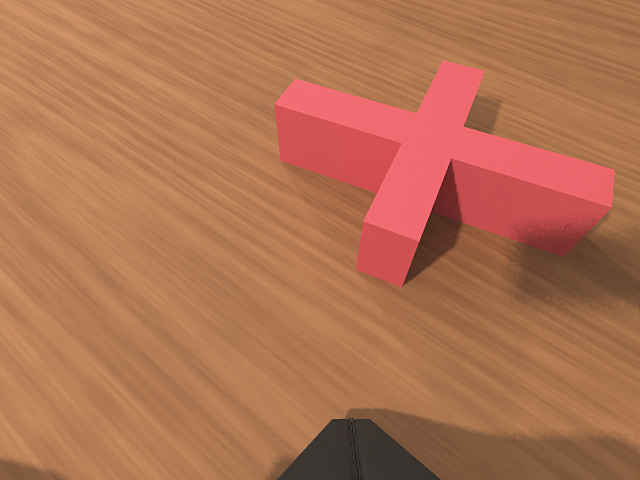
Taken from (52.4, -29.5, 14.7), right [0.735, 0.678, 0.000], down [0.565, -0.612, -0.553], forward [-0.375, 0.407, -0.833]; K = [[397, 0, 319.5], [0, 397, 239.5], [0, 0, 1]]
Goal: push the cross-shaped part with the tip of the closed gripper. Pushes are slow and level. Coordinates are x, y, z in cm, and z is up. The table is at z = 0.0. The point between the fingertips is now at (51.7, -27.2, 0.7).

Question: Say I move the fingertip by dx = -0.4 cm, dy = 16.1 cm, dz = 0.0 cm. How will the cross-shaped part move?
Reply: It slides, and turns counterclockwise by about 35° (seen from above).

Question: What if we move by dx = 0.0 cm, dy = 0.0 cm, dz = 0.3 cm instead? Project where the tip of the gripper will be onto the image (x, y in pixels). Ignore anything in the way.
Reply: (351, 422)
